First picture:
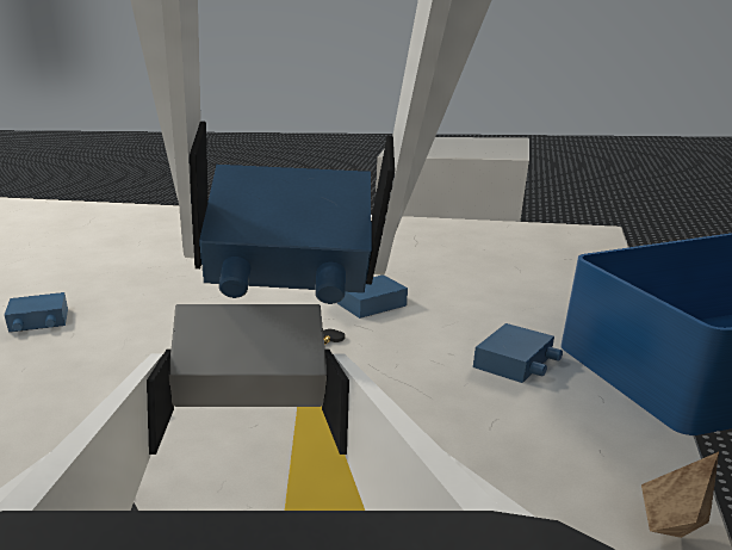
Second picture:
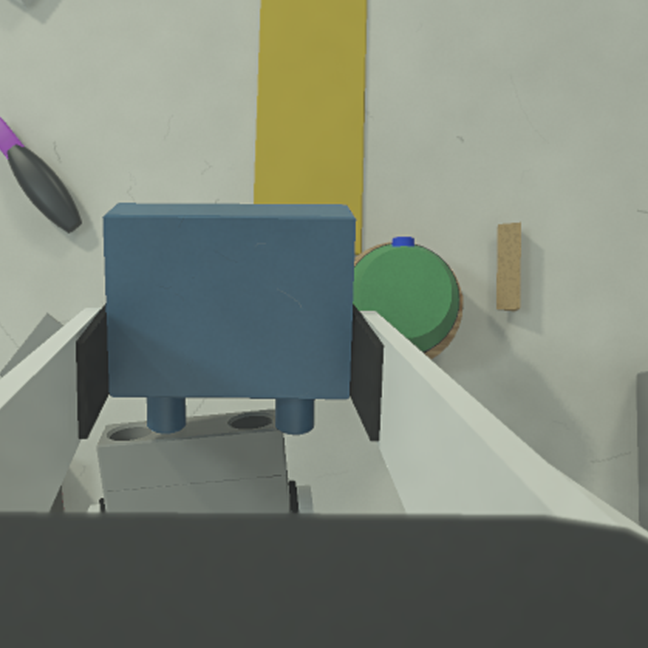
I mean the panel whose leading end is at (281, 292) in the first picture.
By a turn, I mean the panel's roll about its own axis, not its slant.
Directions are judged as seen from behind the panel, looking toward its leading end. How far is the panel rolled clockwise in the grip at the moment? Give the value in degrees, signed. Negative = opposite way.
+2
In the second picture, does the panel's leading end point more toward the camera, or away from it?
away
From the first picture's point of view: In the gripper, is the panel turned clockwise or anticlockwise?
anticlockwise
